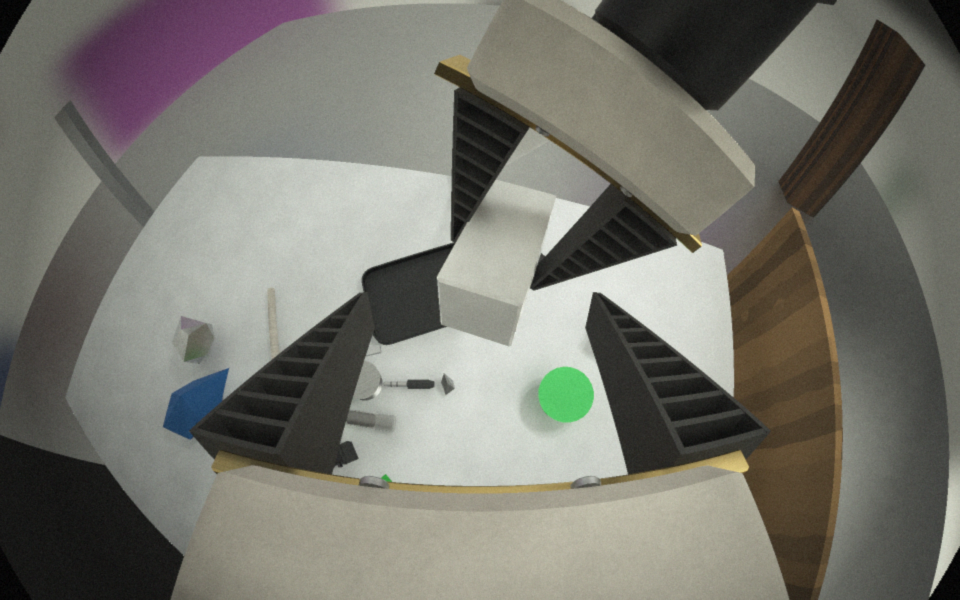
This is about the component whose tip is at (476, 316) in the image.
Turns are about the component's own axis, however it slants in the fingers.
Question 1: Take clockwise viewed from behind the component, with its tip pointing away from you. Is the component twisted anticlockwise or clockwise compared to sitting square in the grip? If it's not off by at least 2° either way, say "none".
clockwise
